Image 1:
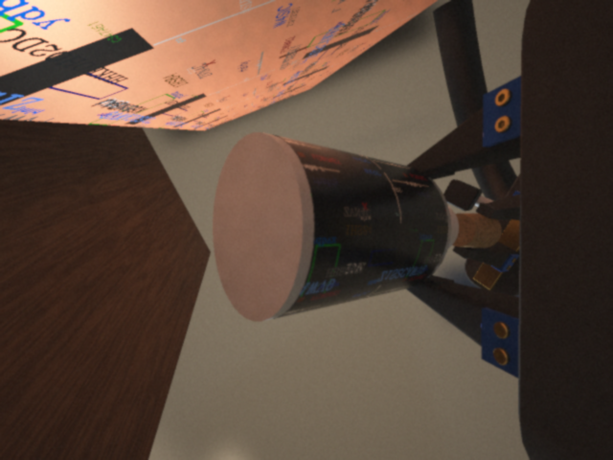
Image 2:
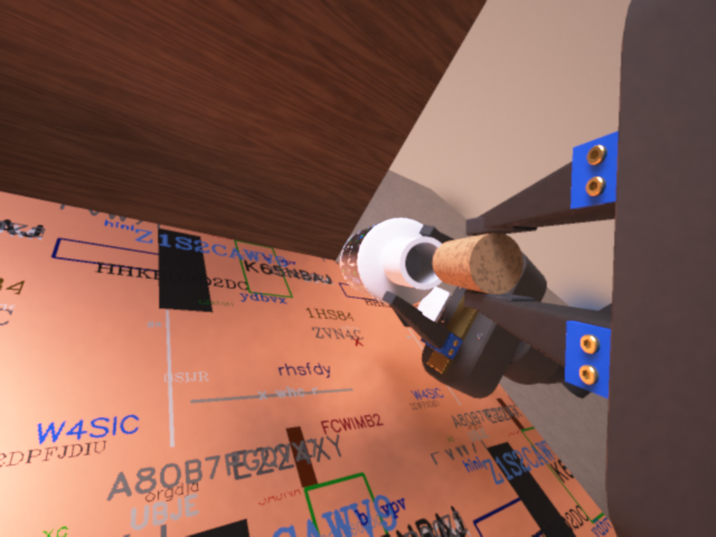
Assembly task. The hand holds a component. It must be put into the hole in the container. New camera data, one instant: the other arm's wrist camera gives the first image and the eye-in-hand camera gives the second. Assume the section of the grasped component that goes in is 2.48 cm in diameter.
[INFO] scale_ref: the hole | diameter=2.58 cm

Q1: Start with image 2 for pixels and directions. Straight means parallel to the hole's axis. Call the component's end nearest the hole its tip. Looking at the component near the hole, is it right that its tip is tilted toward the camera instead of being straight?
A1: Yes
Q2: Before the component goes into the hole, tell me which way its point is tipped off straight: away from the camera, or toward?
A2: Toward
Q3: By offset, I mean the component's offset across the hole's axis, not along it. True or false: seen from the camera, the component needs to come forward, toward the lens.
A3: True
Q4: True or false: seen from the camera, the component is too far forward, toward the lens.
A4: False
